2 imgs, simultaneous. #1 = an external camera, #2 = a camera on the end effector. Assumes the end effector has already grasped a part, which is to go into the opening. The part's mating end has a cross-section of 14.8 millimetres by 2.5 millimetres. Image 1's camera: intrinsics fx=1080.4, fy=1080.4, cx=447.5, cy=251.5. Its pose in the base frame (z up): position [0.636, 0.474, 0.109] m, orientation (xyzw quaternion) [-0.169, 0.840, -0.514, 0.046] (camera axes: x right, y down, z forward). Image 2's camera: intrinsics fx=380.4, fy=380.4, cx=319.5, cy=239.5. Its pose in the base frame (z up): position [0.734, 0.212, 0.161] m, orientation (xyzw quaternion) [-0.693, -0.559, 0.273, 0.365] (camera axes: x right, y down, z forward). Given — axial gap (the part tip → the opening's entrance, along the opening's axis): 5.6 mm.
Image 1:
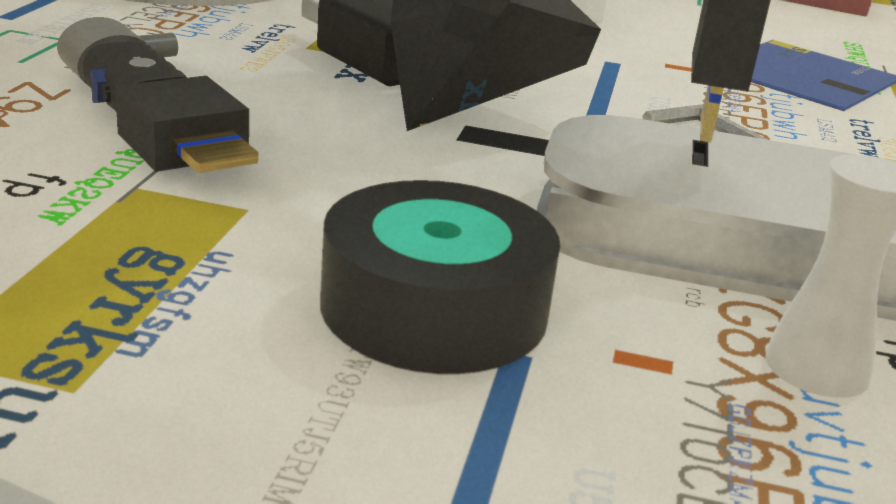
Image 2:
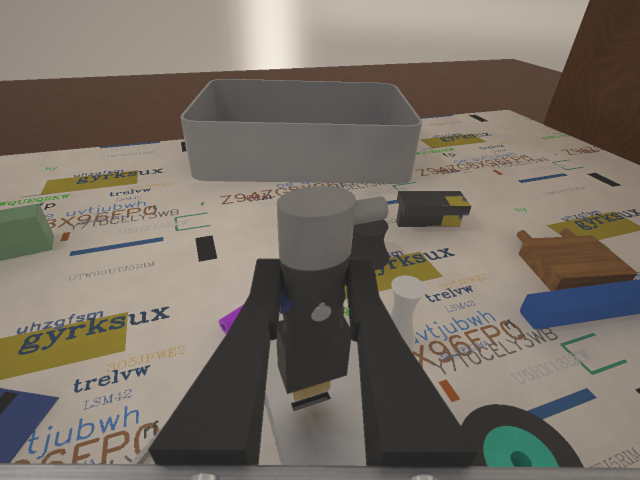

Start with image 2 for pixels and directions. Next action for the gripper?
It's lined up and straight, so slide it straight in.
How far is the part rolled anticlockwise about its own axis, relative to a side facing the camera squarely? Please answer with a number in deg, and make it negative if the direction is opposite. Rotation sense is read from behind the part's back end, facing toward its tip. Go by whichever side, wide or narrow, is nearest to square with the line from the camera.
21
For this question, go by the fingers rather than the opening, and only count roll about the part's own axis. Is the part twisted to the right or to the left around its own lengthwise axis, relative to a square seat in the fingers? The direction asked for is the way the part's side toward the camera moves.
Right
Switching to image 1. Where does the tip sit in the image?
x=705, y=130
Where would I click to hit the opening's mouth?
x=700, y=152
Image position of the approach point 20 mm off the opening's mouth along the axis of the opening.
x=718, y=70
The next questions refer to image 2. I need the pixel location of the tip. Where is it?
x=311, y=392
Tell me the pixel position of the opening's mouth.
x=311, y=400
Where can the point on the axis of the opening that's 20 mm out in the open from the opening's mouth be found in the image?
x=311, y=371
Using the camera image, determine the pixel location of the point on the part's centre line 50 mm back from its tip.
x=314, y=302
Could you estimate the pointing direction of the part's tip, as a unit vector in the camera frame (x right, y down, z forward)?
[-0.03, 0.81, 0.58]
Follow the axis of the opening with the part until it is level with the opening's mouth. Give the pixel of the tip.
x=311, y=400
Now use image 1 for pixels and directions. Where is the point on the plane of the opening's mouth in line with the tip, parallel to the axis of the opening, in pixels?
x=700, y=153
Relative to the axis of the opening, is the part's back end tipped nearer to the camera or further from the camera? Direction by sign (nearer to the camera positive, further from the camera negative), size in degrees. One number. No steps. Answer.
0
